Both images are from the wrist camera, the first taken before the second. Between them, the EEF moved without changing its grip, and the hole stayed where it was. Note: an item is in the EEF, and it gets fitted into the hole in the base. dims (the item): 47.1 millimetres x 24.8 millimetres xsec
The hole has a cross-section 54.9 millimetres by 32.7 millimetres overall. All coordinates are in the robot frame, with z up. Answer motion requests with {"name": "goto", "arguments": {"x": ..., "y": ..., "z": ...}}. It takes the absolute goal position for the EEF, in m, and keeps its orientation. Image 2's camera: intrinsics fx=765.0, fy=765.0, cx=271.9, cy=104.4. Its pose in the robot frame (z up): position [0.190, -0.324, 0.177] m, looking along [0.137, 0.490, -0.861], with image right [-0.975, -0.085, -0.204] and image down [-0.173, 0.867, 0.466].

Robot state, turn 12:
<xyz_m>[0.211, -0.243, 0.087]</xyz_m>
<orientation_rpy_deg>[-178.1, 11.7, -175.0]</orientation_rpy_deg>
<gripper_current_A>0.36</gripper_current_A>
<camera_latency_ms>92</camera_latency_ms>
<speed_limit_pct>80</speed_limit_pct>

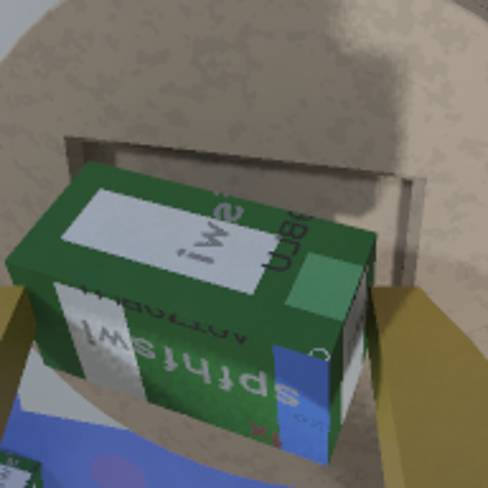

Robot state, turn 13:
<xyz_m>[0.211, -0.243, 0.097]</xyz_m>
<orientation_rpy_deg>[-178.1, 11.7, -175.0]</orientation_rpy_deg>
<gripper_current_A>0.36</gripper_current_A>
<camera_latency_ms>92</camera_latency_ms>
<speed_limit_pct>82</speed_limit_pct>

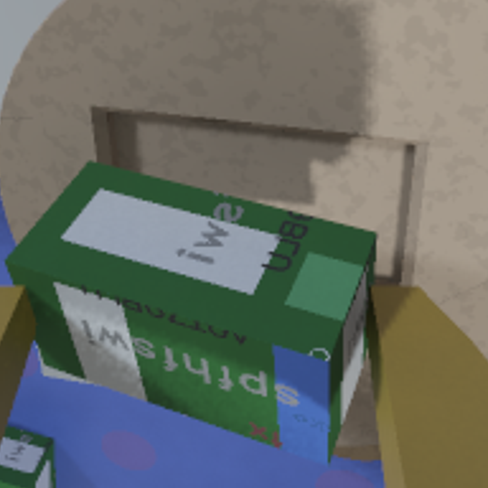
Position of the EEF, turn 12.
[0.211, -0.243, 0.087]
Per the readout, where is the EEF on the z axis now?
0.097 m
